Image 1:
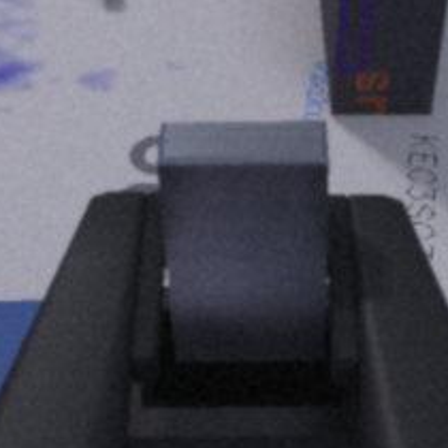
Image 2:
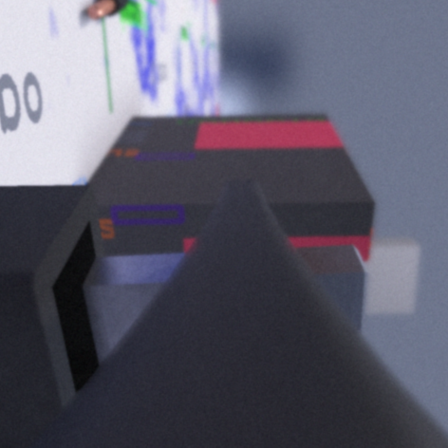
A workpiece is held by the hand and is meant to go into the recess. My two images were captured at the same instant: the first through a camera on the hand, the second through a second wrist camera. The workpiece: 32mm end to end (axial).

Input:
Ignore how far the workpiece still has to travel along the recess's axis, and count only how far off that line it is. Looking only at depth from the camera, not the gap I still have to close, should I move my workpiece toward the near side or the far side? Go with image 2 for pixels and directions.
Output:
Toward the near side.

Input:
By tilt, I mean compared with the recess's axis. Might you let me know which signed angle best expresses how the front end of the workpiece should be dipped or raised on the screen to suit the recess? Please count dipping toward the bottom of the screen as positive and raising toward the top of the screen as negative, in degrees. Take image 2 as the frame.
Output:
-2°

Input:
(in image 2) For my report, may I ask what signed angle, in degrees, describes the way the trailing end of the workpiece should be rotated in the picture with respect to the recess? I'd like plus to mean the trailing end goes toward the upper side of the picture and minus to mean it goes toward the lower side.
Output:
-2°

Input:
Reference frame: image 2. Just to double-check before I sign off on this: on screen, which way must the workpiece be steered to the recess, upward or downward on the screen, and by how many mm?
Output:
Downward, 0.9 mm

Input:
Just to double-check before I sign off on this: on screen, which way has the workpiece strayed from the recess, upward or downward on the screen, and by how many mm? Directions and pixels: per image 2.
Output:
Upward, 0.9 mm
